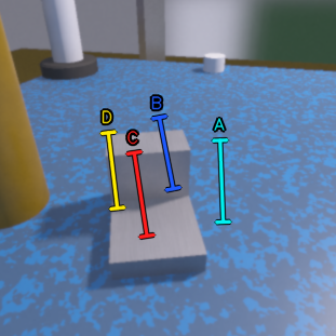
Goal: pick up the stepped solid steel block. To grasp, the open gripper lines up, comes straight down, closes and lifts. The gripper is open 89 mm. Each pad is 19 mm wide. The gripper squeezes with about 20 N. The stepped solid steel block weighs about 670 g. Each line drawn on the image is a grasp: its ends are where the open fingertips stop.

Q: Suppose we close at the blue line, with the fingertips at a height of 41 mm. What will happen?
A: It's held firmly, and lifts cleanly.
